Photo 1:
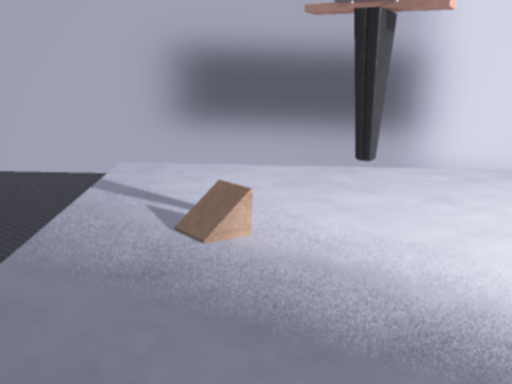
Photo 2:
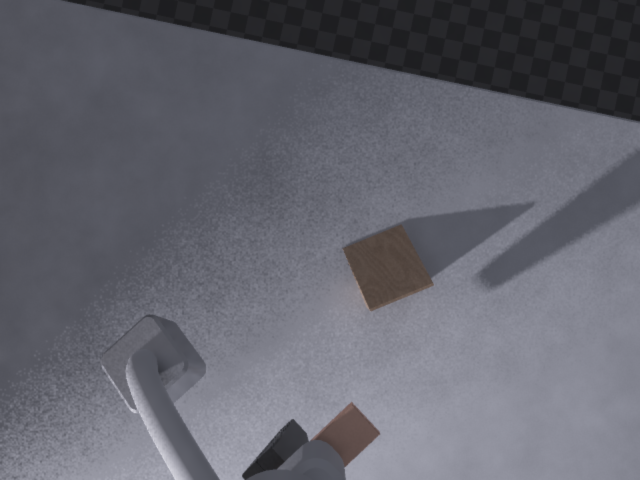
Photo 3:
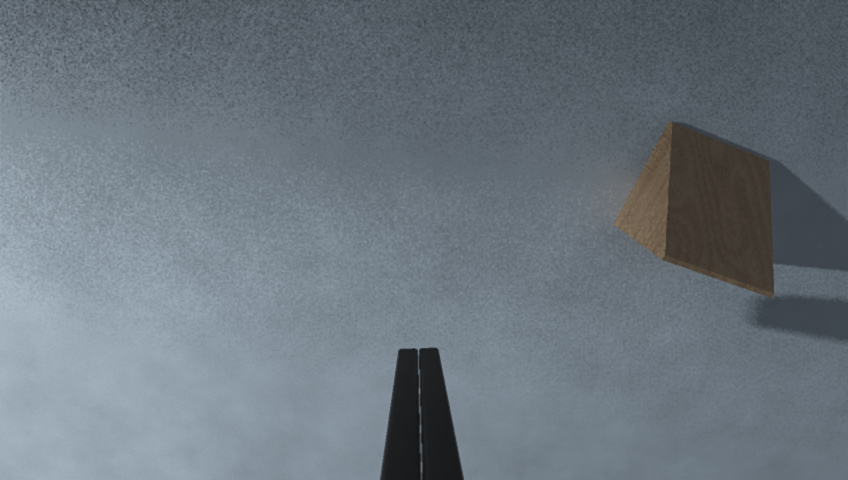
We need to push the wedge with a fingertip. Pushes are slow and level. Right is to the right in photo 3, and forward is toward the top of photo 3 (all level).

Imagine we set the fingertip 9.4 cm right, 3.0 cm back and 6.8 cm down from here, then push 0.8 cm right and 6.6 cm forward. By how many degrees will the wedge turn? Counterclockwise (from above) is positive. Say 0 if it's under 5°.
-45
